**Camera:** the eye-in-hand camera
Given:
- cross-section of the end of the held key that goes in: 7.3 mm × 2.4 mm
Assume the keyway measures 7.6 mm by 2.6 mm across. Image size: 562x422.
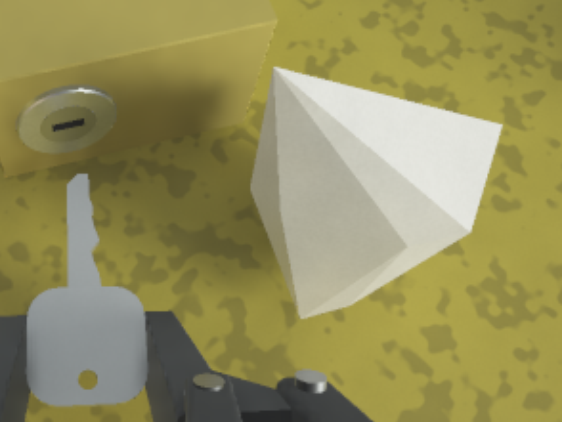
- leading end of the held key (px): [82, 175]
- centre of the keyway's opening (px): [68, 124]
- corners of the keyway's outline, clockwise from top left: [51, 125], [84, 117], [84, 124], [53, 131]
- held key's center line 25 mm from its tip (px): [85, 277]
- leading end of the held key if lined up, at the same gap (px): [79, 166]

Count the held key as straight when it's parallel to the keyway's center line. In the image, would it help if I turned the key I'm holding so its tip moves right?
No

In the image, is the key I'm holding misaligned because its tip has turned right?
Yes

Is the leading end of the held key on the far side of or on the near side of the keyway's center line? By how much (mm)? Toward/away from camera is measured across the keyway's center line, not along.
4.5 mm to the far side

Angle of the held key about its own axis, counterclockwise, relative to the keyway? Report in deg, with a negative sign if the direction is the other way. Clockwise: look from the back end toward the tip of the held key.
-3
